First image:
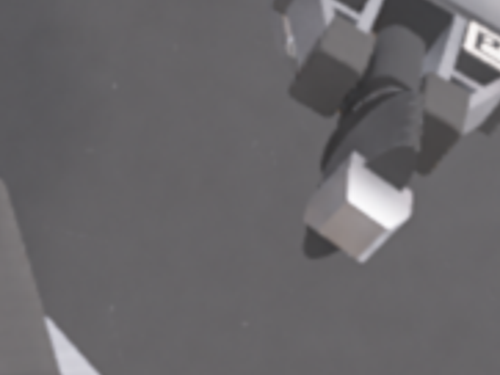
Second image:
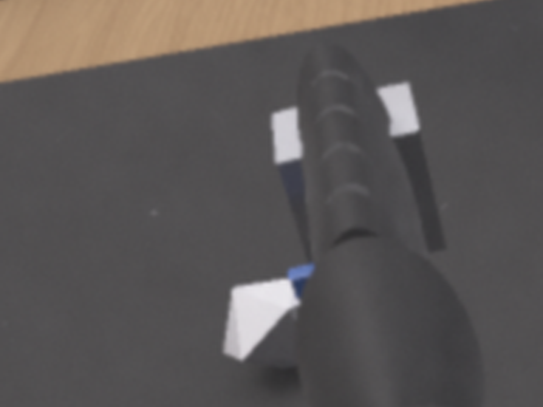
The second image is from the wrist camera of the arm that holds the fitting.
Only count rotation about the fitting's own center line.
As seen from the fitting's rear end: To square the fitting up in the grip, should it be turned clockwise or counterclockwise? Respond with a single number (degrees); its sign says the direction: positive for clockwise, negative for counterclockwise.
+6
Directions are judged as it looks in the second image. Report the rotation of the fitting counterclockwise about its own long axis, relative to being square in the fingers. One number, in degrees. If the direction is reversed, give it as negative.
+6
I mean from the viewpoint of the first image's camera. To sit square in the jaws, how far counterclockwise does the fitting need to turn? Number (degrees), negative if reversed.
+6
